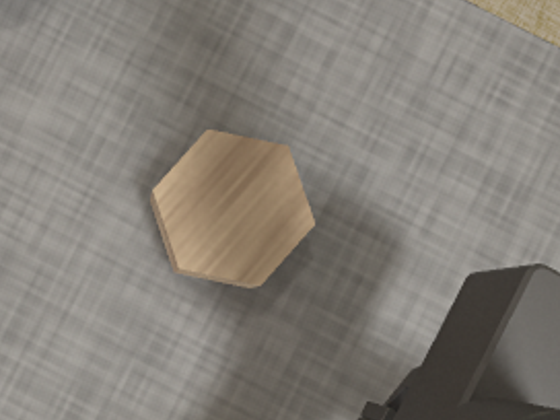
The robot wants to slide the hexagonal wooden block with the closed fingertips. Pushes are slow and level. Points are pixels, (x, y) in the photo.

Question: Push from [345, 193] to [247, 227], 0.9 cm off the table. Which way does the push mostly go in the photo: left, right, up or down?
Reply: left

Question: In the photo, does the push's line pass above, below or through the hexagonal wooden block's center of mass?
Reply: Below it

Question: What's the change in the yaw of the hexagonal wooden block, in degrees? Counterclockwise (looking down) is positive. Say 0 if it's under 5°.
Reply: -34
